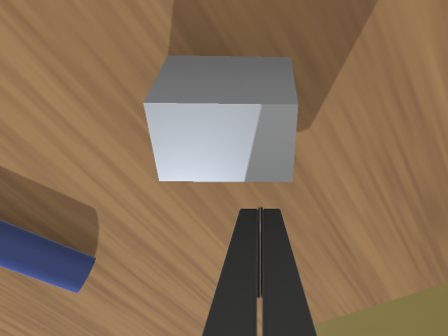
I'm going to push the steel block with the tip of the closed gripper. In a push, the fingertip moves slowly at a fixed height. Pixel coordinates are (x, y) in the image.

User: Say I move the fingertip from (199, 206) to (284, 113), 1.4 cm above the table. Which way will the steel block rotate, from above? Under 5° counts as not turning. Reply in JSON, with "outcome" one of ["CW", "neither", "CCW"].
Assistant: {"outcome": "CCW"}
